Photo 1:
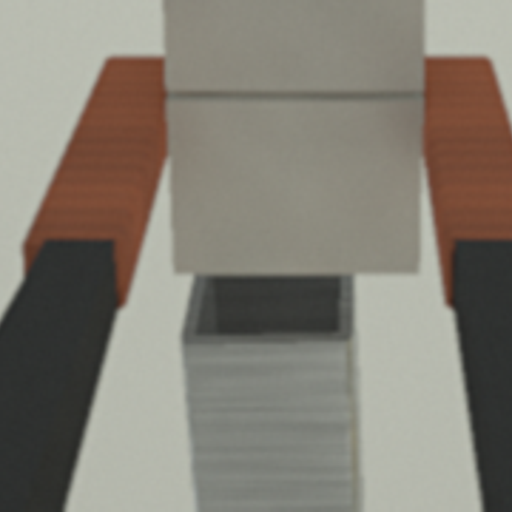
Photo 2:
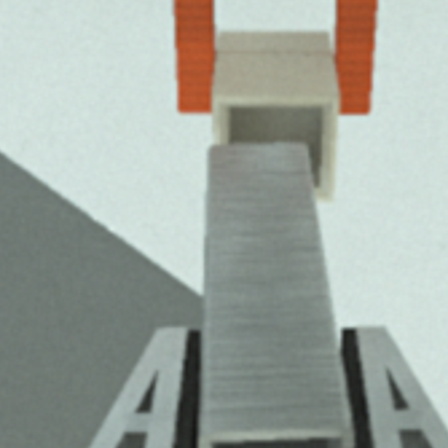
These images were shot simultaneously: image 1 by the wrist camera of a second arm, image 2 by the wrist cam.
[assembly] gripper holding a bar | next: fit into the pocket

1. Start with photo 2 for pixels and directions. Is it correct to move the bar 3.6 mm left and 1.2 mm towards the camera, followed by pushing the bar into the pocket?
No. That move goes the wrong way. Tilt the bar's tail end 2.2 degrees left, pivoting on its leading end. Shift the bar 3.6 mm right and 1.2 mm towards the camera. Then slide it straight in.
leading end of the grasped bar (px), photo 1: [271, 289]
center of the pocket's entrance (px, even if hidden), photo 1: [300, 208]
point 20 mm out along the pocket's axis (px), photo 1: [301, 353]
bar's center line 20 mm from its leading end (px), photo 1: [280, 427]
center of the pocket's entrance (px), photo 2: [274, 151]
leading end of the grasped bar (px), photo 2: [258, 186]
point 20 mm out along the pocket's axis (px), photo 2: [276, 203]
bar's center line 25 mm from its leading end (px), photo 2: [262, 260]
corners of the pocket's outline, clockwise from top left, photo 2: [226, 108], [324, 109], [320, 191], [228, 191]
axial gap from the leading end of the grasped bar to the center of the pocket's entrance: 11.9 mm
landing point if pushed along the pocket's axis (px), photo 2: [258, 156]
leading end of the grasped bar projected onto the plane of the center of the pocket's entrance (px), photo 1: [270, 202]
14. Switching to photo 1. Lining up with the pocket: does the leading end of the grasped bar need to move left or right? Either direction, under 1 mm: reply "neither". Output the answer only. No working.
right
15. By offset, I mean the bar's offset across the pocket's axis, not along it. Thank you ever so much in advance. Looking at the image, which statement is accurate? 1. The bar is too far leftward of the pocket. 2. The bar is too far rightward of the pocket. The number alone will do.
1
